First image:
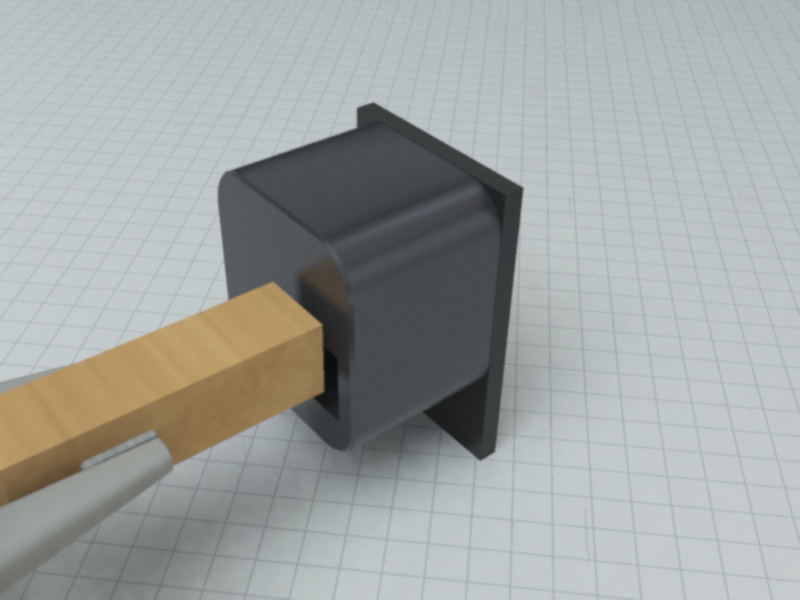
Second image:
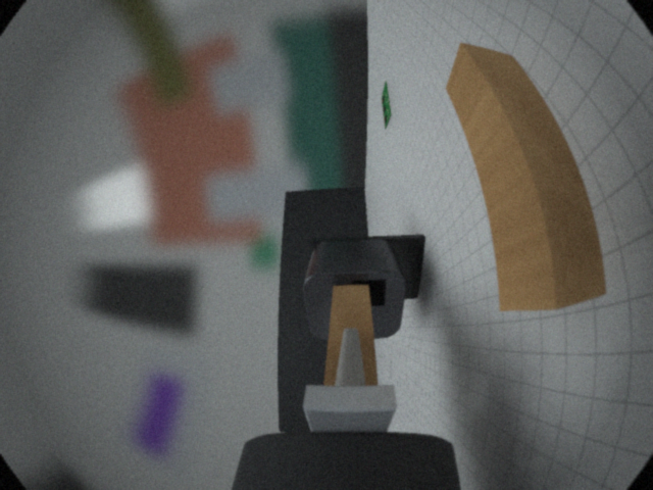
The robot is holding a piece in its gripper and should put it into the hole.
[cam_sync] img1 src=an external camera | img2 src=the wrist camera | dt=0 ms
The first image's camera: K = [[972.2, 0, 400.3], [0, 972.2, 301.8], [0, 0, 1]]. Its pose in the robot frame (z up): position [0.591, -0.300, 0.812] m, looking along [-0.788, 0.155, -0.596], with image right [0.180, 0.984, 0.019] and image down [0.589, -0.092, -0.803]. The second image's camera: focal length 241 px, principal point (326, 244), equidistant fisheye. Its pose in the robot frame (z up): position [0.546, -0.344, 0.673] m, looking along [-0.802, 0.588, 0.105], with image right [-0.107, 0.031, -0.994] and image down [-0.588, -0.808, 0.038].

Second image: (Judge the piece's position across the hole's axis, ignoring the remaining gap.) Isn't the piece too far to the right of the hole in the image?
No

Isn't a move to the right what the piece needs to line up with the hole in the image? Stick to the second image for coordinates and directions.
Yes

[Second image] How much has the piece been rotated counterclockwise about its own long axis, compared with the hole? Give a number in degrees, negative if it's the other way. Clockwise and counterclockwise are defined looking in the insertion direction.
-1

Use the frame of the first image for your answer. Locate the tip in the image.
(298, 336)

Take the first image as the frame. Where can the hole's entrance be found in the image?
(314, 368)

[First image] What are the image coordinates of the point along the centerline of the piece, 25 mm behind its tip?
(200, 381)

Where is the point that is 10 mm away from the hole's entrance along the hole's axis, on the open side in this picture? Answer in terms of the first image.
(278, 386)

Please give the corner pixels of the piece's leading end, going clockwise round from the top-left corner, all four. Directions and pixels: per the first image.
(273, 281), (322, 324), (323, 391), (277, 347)

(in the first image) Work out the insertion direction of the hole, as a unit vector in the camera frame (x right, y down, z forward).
[0.78, -0.36, 0.51]

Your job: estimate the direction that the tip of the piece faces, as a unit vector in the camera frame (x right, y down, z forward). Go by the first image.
[0.78, -0.36, 0.51]

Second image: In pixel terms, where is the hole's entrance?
(369, 293)

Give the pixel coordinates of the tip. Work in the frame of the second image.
(351, 299)

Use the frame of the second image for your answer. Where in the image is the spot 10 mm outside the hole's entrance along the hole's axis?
(370, 304)

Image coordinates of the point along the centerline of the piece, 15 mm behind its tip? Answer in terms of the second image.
(351, 316)

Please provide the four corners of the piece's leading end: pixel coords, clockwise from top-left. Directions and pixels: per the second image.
(333, 285), (368, 285), (367, 311), (334, 311)

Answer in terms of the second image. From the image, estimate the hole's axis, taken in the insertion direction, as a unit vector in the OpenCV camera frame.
[0.08, -0.43, 0.90]

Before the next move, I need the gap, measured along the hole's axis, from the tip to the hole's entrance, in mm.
3.2

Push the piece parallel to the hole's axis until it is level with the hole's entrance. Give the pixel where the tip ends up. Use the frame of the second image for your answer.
(351, 295)

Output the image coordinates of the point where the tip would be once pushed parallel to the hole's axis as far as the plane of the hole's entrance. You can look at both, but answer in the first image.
(310, 331)

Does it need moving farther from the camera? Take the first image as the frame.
Yes.

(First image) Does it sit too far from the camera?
No.
